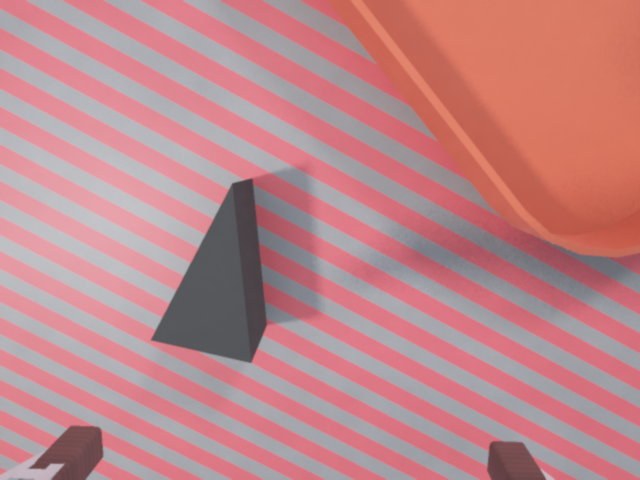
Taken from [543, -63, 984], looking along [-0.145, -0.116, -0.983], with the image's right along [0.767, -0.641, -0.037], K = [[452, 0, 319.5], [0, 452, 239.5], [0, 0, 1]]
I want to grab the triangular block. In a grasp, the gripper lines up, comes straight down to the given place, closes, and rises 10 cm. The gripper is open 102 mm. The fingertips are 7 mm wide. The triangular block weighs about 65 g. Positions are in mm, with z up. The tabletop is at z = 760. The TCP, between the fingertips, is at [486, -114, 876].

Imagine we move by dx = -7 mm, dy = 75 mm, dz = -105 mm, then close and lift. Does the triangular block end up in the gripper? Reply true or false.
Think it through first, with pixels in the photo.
Open fingertips: [95, 204] and [307, 208]
Their height above the table: 11 mm
Way in: clear.
The fingers overlap it by 33 mm from their tips.
Width at the pads: 9 mm
Once gripped, the pads press on it about 15° from head-on.
Weight: about 65 g
Center of mass: [223, 283], 36 mm horizontally from the middle of where it's gripped
The pads can hold that.
Answer: true
